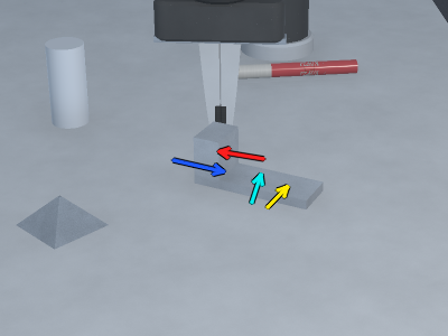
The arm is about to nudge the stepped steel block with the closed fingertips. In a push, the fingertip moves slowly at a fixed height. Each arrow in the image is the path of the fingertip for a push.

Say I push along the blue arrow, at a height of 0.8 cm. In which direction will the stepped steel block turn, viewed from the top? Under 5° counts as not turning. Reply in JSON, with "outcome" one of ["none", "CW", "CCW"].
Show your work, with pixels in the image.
The push goes from (173, 160) to (223, 171).
In the image, it goes mostly right.
The center of mass is at (237, 166). Projected to the push's height, it's at (237, 174).
The push's line passes through the center of mass.
Pushing right, through the center of mass, slides it with almost no turn.
Answer: {"outcome": "none"}
